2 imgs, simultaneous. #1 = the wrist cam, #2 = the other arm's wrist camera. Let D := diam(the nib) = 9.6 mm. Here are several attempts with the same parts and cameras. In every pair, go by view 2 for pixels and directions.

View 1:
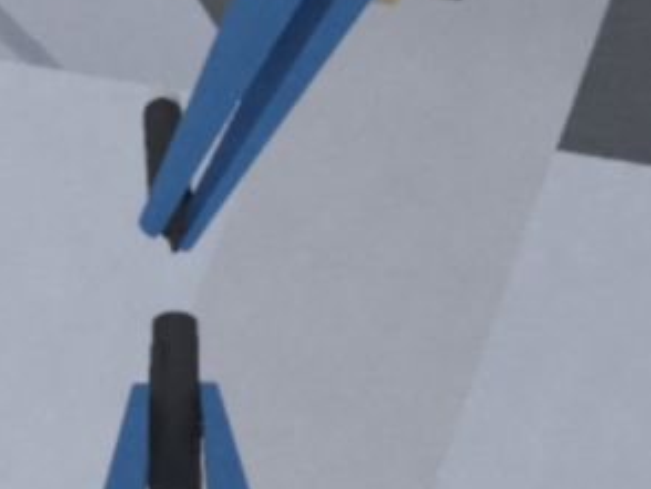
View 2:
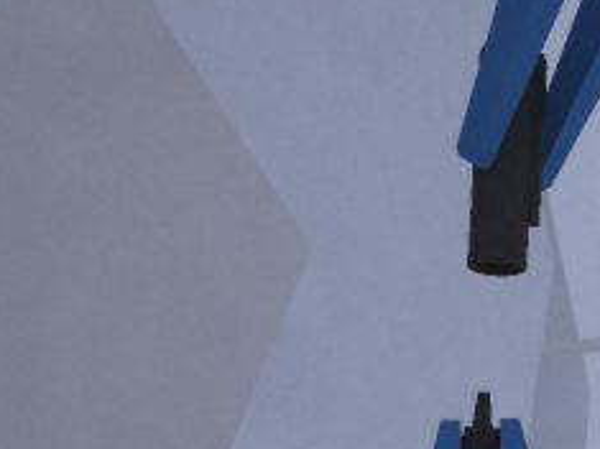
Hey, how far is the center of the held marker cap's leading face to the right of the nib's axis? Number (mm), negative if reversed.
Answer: 1.6
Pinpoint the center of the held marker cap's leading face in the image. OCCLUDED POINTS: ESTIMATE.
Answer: (496, 269)
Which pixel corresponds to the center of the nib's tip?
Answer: (483, 391)
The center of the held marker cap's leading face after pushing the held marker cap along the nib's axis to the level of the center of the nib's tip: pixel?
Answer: (490, 391)

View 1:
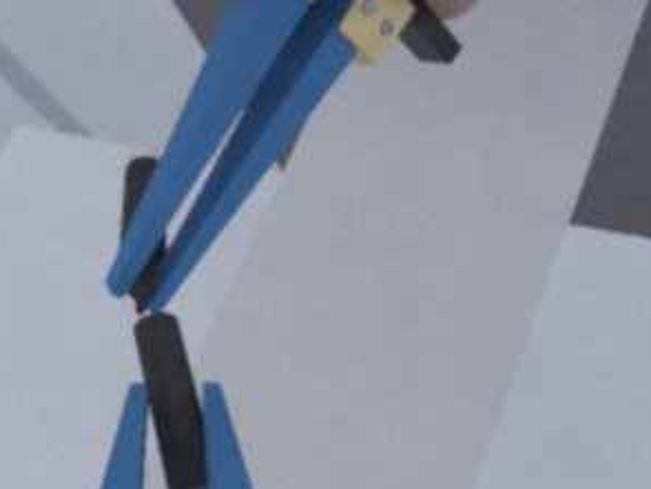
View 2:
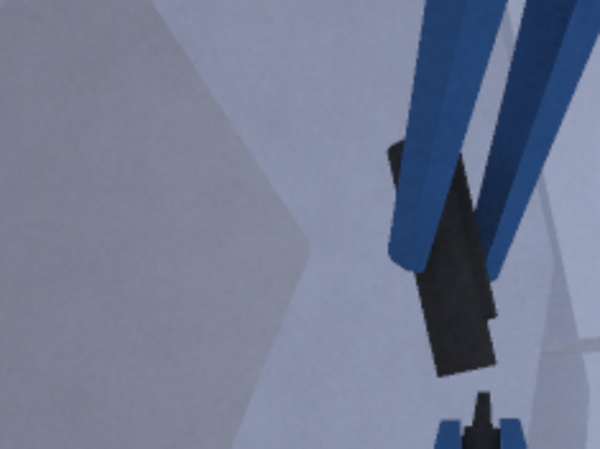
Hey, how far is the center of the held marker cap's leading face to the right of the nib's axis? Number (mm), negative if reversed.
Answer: -4.0
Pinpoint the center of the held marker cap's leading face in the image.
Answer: (467, 371)
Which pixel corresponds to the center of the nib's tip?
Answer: (483, 391)
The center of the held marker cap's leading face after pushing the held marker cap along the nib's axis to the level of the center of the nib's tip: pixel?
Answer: (466, 391)

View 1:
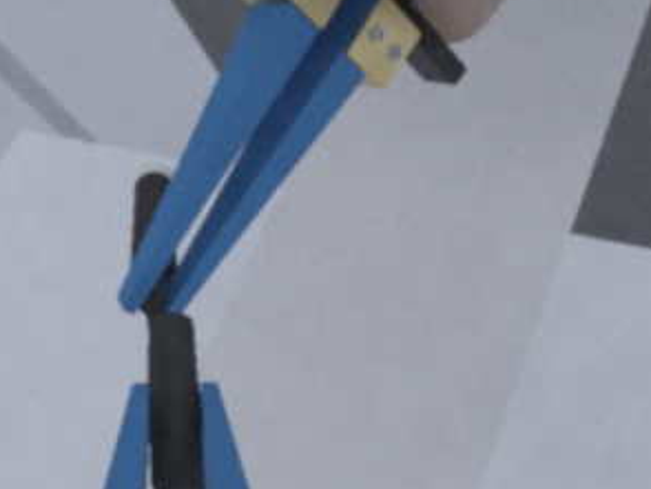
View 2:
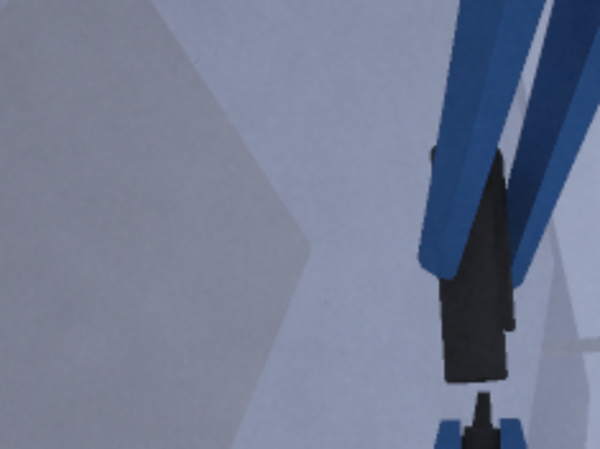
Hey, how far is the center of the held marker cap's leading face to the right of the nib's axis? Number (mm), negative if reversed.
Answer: -1.8
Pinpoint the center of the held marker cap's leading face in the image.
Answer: (476, 381)
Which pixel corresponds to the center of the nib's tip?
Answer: (483, 391)
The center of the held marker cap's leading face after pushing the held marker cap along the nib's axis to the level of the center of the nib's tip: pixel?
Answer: (476, 392)

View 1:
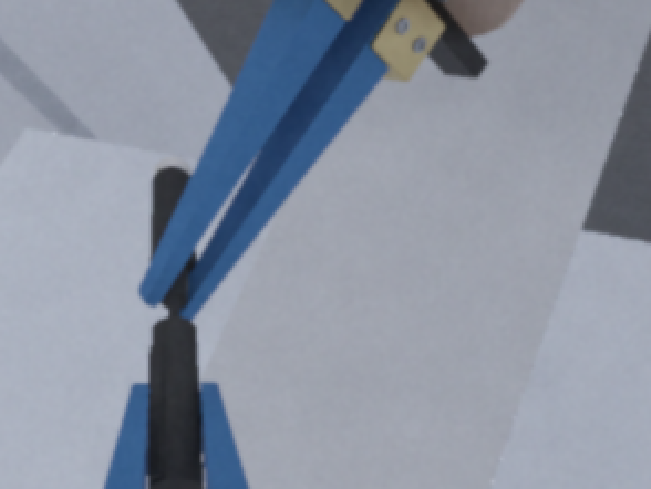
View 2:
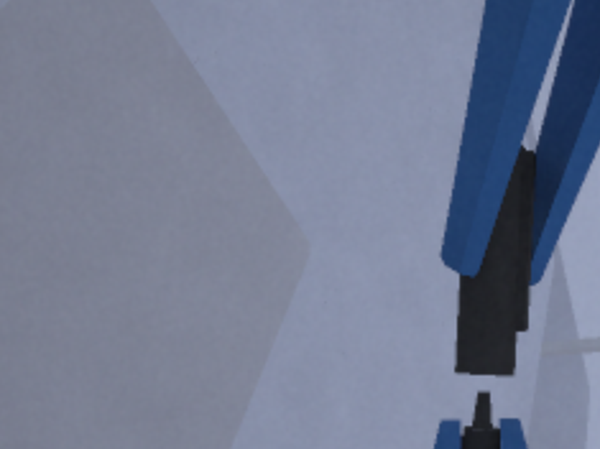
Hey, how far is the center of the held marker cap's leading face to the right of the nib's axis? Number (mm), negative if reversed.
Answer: 0.0
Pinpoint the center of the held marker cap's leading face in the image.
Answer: (484, 374)
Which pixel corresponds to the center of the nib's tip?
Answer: (483, 391)
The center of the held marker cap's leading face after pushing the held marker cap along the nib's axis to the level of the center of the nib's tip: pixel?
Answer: (483, 391)
